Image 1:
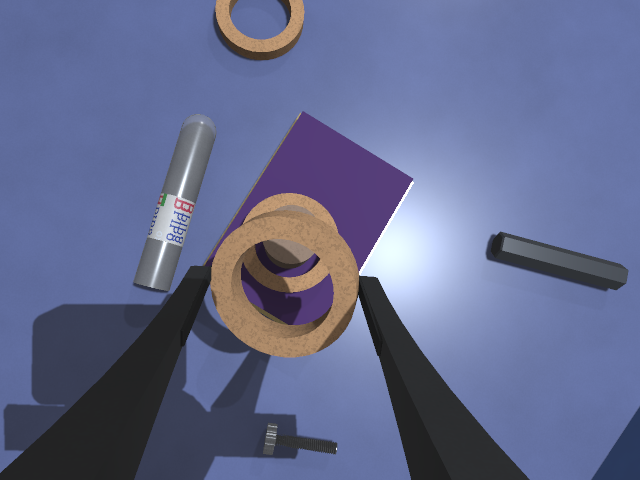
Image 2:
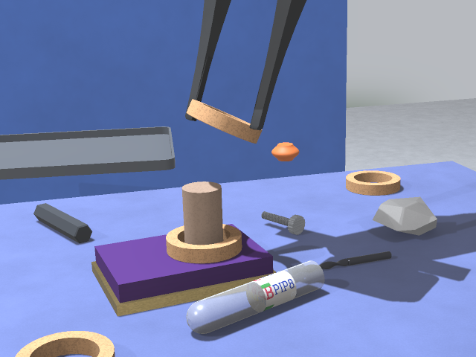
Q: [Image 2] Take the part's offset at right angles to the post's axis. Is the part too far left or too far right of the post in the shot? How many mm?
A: Right, 14 mm
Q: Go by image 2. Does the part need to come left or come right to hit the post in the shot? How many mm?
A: Left, 14 mm
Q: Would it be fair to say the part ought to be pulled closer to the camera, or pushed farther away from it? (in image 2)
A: pulled
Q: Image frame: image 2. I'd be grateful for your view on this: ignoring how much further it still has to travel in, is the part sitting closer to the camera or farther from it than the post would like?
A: farther
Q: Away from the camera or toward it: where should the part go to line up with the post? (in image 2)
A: Toward it
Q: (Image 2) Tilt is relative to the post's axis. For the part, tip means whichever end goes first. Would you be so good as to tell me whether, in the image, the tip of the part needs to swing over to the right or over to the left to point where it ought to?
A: It needs to swing 25.7° over to the right.
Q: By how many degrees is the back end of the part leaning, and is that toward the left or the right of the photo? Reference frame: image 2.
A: 25.7°, toward the right.
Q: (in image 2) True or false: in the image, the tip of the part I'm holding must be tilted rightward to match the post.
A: True
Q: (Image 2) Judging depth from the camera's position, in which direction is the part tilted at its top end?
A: Away from the camera's position
